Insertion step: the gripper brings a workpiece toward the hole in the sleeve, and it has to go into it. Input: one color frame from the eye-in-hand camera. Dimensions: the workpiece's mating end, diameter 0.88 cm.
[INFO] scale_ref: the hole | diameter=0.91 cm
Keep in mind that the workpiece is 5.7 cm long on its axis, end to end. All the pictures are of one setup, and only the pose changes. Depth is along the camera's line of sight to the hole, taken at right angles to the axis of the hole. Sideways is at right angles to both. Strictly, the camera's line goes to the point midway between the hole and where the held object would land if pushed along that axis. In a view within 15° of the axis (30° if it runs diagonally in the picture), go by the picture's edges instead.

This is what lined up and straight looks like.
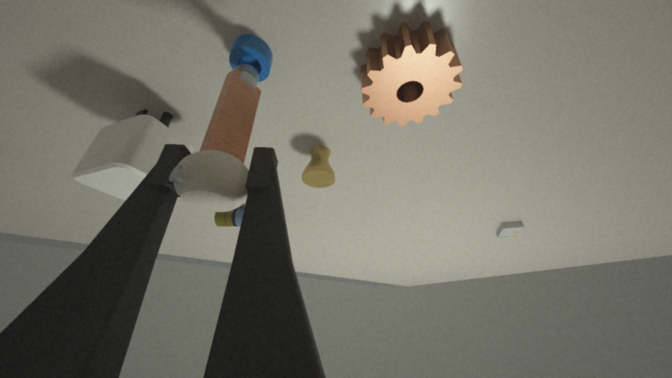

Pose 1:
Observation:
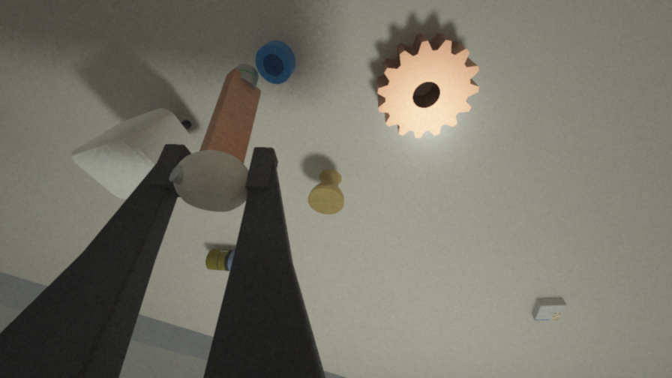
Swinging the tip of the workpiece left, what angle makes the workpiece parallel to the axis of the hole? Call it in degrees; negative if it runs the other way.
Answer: -5
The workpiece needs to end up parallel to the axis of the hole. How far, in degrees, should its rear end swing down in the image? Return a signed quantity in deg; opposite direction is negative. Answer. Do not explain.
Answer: -20
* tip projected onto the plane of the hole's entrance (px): (258, 64)
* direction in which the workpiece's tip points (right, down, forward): [0.02, -0.88, 0.48]

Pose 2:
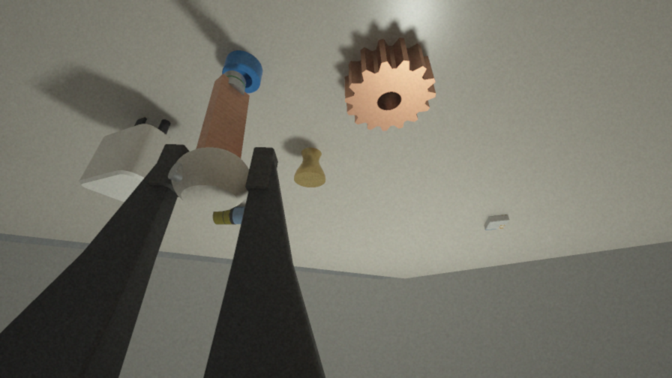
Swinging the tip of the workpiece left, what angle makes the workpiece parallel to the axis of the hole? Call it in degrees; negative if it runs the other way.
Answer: -2
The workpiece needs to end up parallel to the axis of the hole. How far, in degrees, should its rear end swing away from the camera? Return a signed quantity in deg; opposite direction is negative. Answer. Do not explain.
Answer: 8
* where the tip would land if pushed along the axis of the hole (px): (237, 68)
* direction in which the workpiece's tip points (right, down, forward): [-0.11, -0.83, 0.54]

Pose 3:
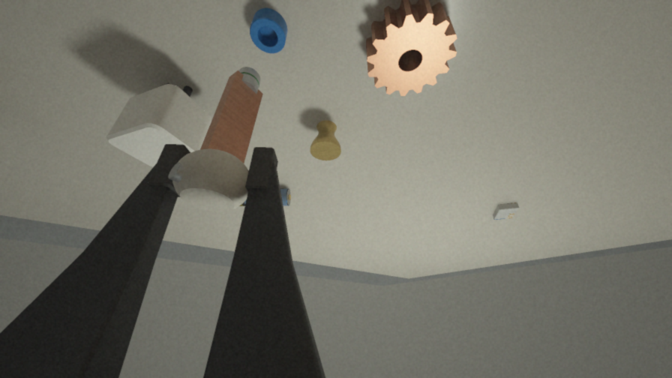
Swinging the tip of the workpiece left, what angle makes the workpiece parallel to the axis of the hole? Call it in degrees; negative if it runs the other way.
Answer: 1
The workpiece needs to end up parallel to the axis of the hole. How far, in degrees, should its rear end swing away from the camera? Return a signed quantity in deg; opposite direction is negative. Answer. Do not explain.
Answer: 2
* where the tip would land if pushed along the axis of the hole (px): (261, 37)
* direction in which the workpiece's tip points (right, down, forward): [0.03, -0.86, 0.51]

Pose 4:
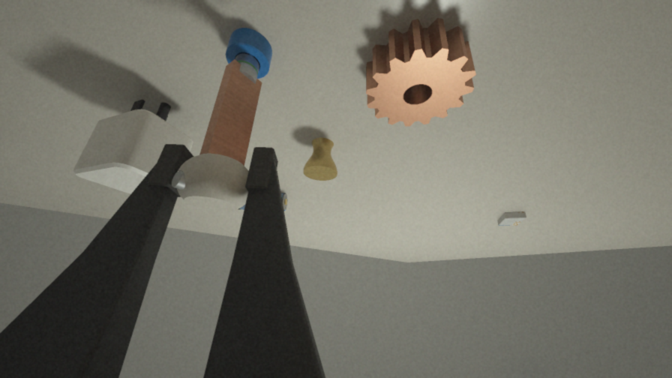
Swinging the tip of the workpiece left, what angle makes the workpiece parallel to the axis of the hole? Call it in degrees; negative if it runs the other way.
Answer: 0
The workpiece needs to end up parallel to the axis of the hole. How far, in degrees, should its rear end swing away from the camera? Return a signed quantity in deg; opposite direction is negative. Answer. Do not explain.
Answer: 0
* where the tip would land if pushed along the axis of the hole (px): (247, 63)
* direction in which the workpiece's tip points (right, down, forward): [0.05, -0.93, 0.38]
